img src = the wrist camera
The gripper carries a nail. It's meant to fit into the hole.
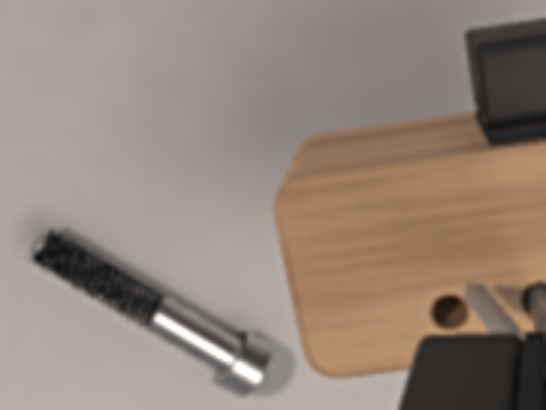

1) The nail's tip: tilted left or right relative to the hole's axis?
Left
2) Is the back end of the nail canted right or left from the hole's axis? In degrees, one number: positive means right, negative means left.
13.0
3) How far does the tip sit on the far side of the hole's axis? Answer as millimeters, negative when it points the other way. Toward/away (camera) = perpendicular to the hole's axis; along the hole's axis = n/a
-7.6
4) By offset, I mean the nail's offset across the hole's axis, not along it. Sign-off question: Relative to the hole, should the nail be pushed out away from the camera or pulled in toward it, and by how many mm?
Out away from the camera, 7.6 mm
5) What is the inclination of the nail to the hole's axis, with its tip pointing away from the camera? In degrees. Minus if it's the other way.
0.1
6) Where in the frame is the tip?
(467, 284)
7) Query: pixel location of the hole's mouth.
(449, 313)
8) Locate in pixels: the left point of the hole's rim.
(431, 313)
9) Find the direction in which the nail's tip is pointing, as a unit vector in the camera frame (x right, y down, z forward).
[-0.29, -0.40, 0.87]
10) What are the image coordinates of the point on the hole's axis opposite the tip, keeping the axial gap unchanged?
(449, 336)
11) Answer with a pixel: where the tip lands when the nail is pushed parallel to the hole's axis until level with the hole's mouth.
(467, 263)
